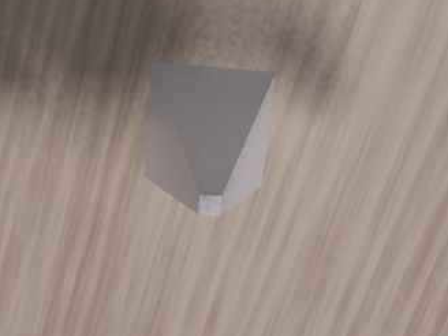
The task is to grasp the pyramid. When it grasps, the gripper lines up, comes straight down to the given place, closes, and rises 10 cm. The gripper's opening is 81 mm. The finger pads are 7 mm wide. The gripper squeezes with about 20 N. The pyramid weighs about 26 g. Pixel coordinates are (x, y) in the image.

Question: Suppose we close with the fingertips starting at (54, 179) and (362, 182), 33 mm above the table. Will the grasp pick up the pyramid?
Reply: Yes.
